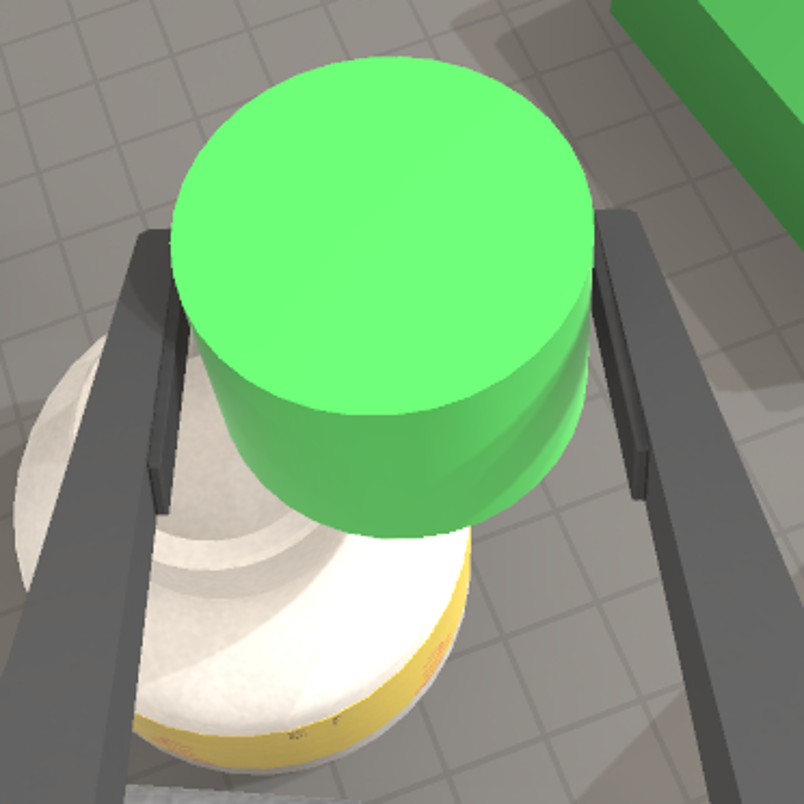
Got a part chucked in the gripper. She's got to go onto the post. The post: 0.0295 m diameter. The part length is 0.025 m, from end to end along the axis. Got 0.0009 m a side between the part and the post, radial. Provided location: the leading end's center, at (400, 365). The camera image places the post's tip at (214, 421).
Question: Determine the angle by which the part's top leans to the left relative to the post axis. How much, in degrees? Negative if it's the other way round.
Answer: +1.2

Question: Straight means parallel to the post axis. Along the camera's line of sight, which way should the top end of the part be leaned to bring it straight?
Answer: Toward the camera

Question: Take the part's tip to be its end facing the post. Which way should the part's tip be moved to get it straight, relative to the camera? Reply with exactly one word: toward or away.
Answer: away

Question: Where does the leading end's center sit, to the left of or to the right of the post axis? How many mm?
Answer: 19 mm right
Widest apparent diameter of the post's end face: 286 px
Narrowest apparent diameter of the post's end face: 263 px
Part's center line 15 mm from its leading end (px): (387, 285)
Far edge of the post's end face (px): (191, 297)
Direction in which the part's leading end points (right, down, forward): [0.14, 0.57, 0.81]
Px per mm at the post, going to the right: 10.1
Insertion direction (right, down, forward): [0.11, 0.52, 0.85]
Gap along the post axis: 8 mm
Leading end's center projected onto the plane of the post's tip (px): (402, 397)
